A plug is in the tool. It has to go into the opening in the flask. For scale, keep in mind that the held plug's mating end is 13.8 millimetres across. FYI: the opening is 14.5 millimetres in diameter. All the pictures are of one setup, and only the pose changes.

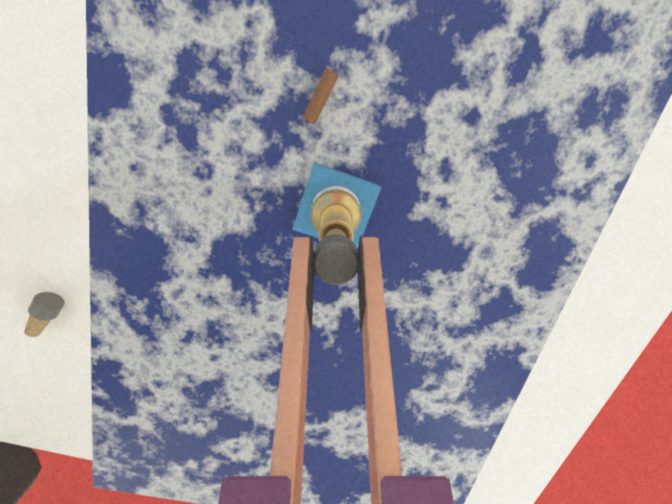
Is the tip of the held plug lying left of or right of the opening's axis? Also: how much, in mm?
0.0 mm
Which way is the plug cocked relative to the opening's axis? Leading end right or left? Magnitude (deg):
0°
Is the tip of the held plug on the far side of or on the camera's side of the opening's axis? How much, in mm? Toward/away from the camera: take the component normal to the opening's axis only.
0.0 mm
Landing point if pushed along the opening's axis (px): [335, 237]
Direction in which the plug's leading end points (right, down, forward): [0.00, -0.34, 0.94]
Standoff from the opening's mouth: 2.8 mm

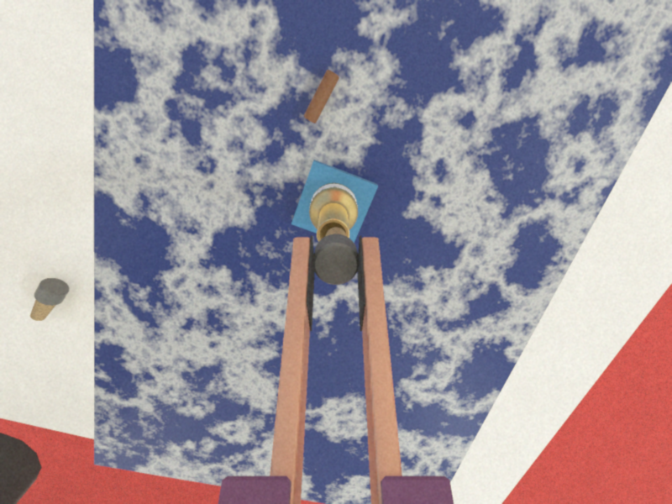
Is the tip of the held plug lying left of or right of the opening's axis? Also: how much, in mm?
1.6 mm right
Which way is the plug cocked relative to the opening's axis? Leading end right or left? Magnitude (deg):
0°
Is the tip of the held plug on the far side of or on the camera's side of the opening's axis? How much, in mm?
3.2 mm to the camera's side
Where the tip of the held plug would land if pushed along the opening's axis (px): [336, 229]
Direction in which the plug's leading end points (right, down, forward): [0.00, -0.37, 0.93]
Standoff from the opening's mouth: 12.5 mm

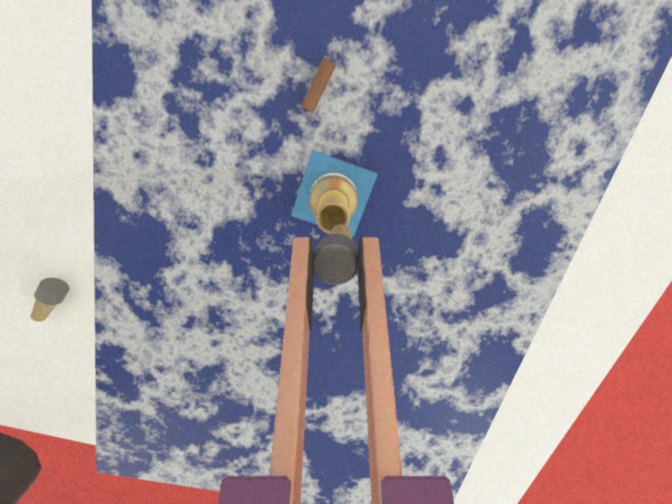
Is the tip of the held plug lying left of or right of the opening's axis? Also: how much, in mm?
4.3 mm right
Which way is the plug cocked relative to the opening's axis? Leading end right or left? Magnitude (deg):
5° right
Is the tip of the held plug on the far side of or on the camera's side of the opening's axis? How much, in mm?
4.8 mm to the far side
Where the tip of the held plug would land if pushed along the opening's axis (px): [340, 226]
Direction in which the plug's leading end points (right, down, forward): [0.09, -0.43, 0.90]
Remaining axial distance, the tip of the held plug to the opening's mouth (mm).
Can't tell exactly when looking along the axis: probably 7 to 27 mm. A look from the side would settle it.

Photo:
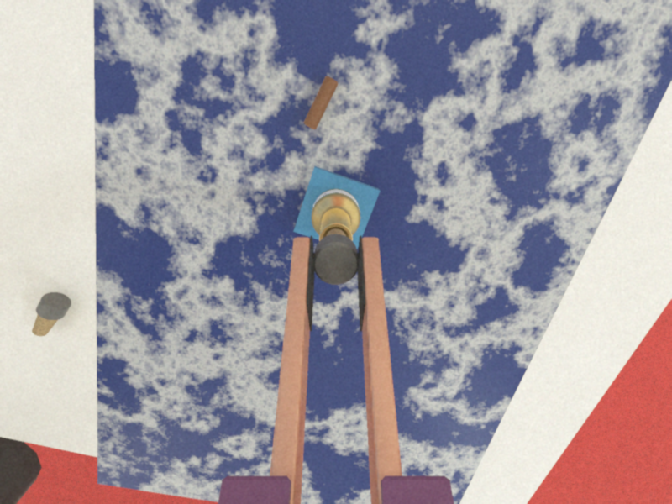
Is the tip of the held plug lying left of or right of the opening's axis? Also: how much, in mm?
0.0 mm
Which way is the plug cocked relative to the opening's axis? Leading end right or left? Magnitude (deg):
0°
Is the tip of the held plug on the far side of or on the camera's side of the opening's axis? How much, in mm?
3.4 mm to the camera's side
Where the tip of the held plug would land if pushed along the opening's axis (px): [335, 233]
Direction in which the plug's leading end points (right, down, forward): [0.00, -0.34, 0.94]
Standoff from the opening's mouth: 9.1 mm

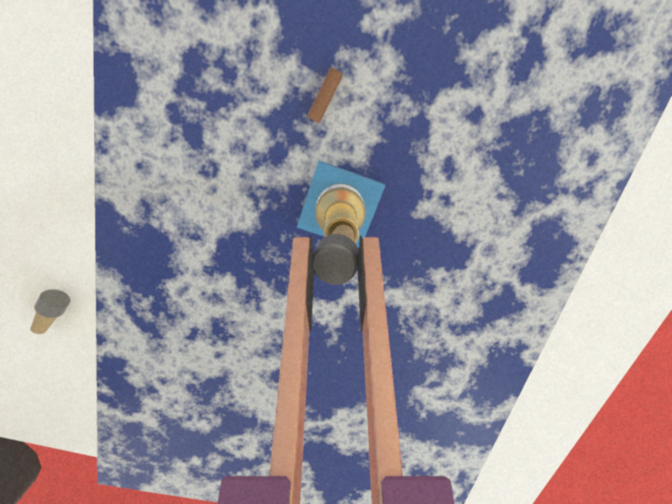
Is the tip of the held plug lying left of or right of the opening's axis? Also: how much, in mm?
1.2 mm right
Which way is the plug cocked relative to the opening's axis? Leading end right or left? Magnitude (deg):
8° right
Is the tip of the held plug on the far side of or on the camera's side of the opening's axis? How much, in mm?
1.4 mm to the camera's side
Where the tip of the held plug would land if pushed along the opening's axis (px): [343, 231]
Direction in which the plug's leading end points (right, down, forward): [0.14, -0.42, 0.90]
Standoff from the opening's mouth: 5.4 mm

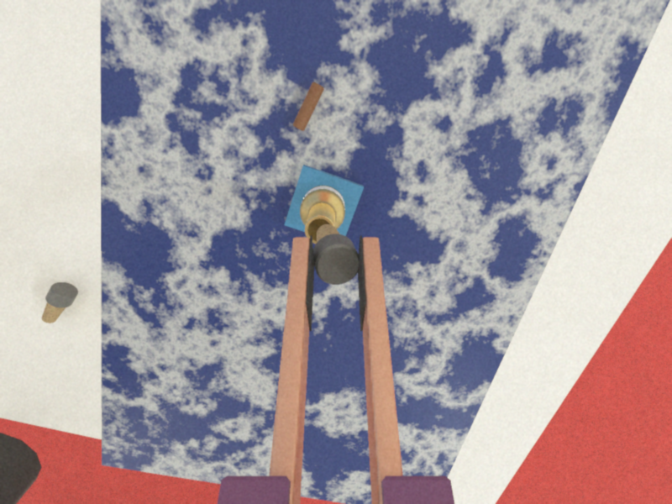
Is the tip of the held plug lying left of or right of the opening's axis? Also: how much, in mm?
4.1 mm right
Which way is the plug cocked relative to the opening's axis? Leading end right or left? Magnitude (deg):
10° left
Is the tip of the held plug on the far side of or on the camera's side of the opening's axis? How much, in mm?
7.9 mm to the camera's side
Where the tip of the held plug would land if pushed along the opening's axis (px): [328, 218]
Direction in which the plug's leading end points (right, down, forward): [-0.16, -0.43, 0.89]
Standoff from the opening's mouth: 30.6 mm

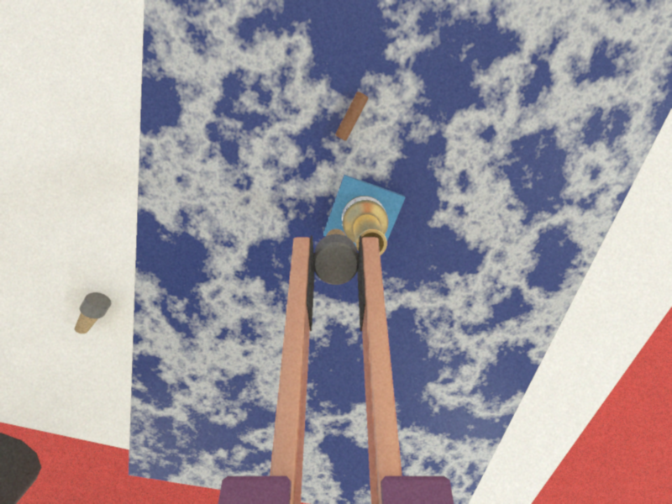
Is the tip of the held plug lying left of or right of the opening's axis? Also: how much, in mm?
18.7 mm left
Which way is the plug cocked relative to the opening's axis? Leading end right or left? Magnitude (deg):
0°
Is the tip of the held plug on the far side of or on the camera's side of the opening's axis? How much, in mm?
14.5 mm to the camera's side
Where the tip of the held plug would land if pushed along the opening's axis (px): [335, 225]
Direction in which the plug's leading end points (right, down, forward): [0.00, -0.34, 0.94]
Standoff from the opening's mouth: 24.2 mm

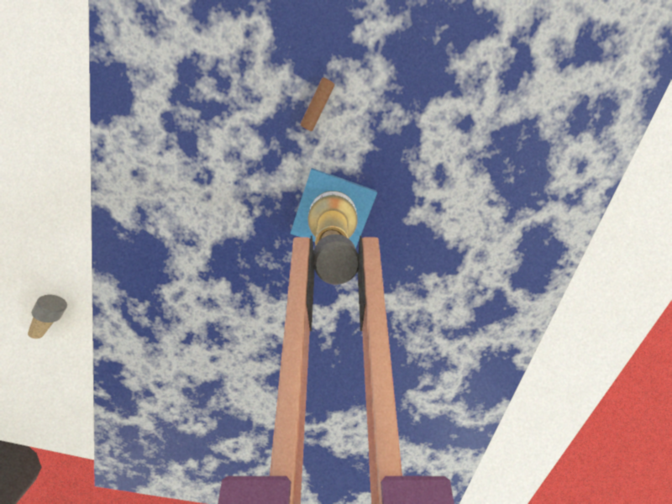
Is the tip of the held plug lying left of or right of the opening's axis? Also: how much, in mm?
0.3 mm left
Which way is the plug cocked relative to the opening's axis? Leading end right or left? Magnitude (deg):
5° left
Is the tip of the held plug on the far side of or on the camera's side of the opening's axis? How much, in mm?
3.6 mm to the camera's side
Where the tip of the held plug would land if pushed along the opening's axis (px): [331, 236]
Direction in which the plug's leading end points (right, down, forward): [-0.08, -0.32, 0.95]
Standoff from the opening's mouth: 7.2 mm
